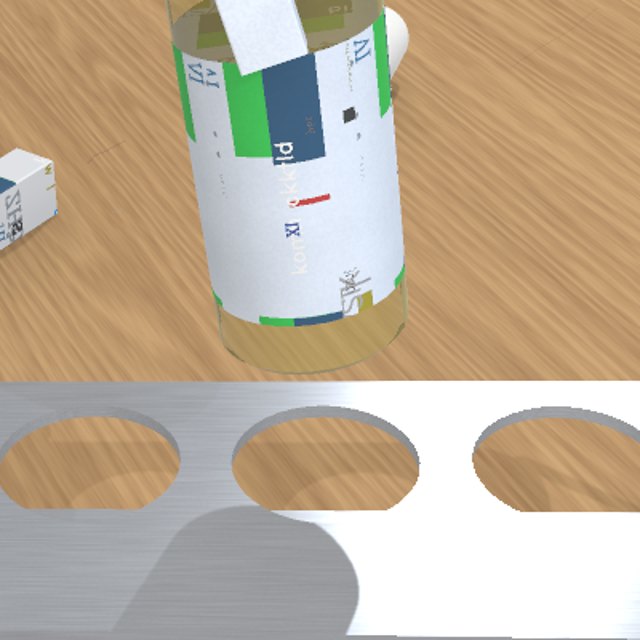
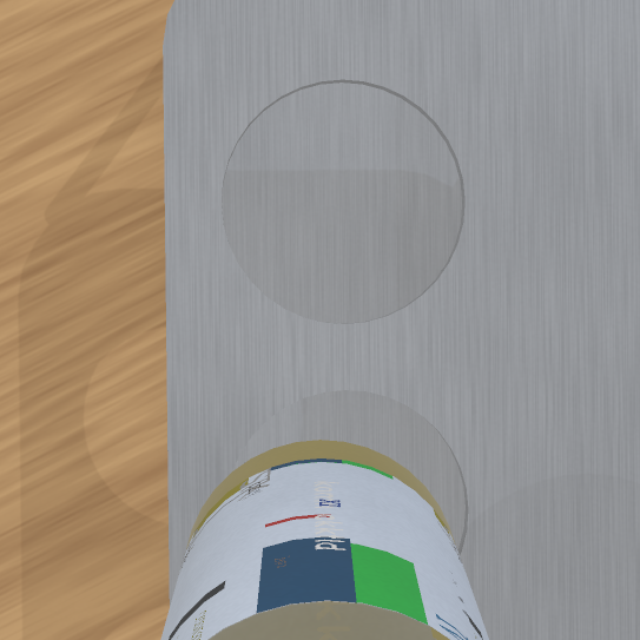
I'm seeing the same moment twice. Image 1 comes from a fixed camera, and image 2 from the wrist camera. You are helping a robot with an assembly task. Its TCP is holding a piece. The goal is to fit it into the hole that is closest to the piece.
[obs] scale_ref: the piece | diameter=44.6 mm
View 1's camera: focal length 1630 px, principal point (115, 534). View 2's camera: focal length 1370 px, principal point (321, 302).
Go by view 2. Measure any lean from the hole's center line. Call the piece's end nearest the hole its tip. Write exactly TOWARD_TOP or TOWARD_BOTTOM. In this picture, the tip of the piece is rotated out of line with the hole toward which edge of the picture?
TOWARD_TOP
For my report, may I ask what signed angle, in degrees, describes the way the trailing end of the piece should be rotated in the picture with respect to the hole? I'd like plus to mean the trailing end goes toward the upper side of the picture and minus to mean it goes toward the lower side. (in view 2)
+8°
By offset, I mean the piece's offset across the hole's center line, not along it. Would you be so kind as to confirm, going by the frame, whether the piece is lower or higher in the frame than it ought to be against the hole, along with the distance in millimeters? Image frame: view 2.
Lower, 4 mm
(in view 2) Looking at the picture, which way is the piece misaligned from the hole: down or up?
Down
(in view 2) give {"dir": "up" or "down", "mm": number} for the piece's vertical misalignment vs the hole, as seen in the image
{"dir": "down", "mm": 4}
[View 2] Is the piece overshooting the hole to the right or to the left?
left
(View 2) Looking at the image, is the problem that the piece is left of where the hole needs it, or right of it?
It's left of it.
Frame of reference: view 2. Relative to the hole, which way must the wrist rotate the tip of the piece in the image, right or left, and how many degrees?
Left, 2 degrees
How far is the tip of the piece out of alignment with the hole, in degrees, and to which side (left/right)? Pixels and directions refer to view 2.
2 degrees, right
